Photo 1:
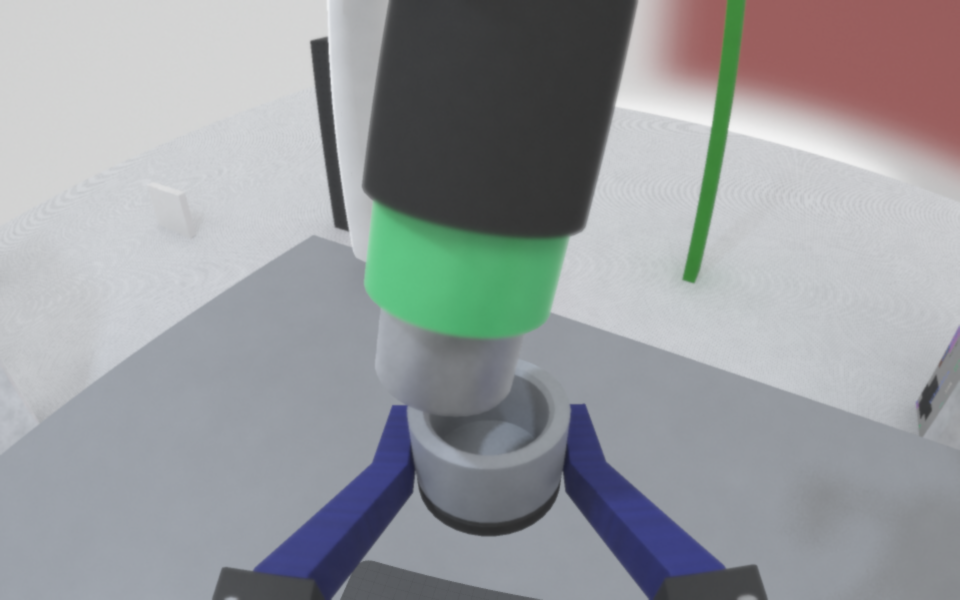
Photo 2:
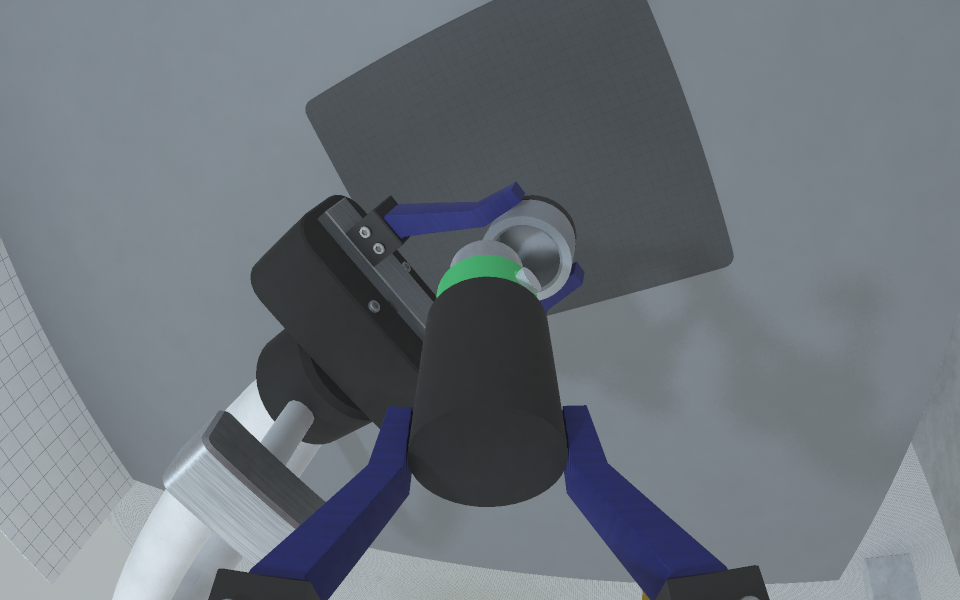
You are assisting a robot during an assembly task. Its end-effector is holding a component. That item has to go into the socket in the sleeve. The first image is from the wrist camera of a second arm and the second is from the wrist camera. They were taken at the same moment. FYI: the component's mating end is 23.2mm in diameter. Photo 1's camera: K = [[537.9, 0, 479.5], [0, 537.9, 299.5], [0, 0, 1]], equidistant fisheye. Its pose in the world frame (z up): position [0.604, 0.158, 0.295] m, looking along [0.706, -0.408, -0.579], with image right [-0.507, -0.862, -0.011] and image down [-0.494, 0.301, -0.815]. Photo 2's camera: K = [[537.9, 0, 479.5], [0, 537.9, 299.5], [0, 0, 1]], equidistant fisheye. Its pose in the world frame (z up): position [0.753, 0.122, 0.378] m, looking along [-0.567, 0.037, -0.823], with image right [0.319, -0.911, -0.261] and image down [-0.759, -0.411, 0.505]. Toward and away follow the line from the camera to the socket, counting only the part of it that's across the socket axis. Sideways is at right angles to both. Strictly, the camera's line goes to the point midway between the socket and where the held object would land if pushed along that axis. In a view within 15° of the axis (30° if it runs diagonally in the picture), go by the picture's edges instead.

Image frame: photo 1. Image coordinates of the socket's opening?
[488, 406]
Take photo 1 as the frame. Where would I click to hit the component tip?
[443, 375]
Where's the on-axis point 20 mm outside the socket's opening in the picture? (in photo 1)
[488, 322]
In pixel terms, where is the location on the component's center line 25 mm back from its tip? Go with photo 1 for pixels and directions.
[468, 236]
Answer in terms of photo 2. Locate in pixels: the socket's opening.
[524, 260]
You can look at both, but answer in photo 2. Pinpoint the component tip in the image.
[486, 270]
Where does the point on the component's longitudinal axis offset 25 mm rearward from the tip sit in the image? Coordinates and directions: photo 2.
[486, 316]
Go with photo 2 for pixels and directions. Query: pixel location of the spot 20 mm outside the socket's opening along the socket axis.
[514, 287]
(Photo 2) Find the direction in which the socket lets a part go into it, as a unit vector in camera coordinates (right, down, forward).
[0.23, -0.48, 0.84]
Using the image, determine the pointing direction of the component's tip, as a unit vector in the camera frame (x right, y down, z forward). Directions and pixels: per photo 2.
[0.01, -0.55, 0.83]
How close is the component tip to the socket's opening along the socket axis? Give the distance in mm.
13.9 mm
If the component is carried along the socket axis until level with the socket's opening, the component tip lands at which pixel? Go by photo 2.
[495, 253]
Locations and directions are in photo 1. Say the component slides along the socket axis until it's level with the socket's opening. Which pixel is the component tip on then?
[447, 431]
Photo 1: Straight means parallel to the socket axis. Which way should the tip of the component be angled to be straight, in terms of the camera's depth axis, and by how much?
Away from the camera, 7°
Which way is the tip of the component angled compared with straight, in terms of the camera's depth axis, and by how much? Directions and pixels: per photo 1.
Toward the camera, 7°
